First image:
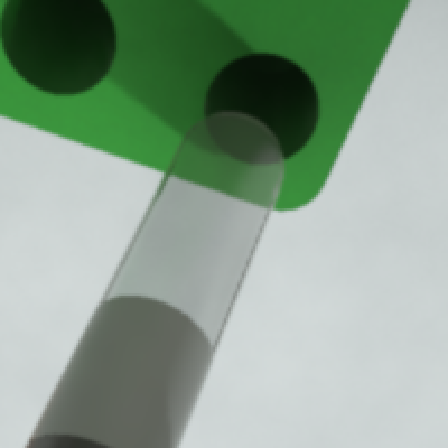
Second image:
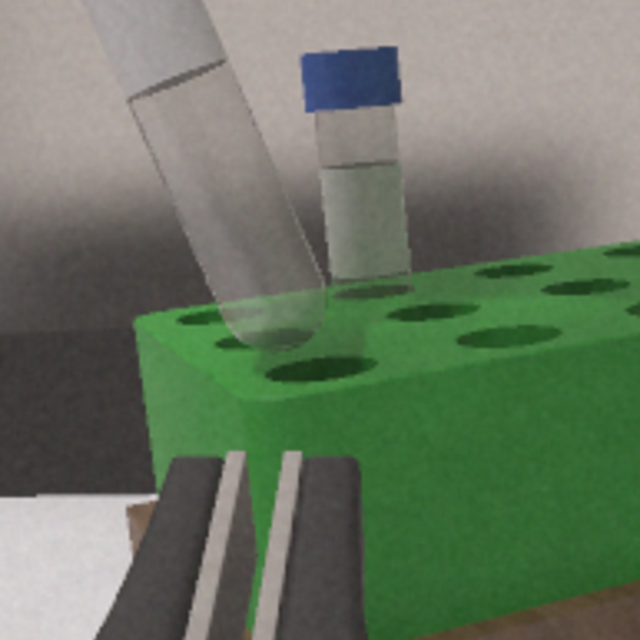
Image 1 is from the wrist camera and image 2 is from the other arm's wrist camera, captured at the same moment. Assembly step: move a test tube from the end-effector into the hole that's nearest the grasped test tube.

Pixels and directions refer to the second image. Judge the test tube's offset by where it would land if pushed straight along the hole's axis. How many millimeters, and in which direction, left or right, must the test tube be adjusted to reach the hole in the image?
3.6 mm, right
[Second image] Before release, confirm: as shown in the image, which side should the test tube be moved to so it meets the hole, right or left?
Right
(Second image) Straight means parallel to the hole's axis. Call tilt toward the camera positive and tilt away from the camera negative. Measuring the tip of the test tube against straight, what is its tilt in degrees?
+3°
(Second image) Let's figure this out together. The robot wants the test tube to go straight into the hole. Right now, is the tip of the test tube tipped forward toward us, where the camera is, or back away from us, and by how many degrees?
Forward toward us, 3 degrees.
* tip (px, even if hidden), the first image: (243, 137)
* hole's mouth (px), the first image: (261, 111)
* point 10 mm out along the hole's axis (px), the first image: (258, 138)
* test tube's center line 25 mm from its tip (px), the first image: (194, 246)
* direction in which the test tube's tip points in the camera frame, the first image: [0.31, -0.76, 0.57]
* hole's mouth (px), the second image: (321, 369)
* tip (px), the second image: (295, 347)
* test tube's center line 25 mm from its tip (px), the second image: (229, 196)
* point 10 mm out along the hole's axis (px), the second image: (314, 305)
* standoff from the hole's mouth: 3.8 mm
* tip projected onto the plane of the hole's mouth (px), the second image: (297, 371)
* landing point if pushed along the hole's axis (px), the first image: (244, 127)
